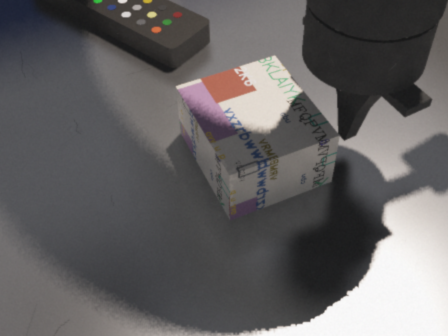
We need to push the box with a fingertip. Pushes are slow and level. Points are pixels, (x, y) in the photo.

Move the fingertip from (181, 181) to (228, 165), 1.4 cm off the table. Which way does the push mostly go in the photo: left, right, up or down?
right

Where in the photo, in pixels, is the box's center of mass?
(253, 134)

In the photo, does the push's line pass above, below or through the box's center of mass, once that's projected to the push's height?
Below it

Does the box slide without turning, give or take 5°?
No
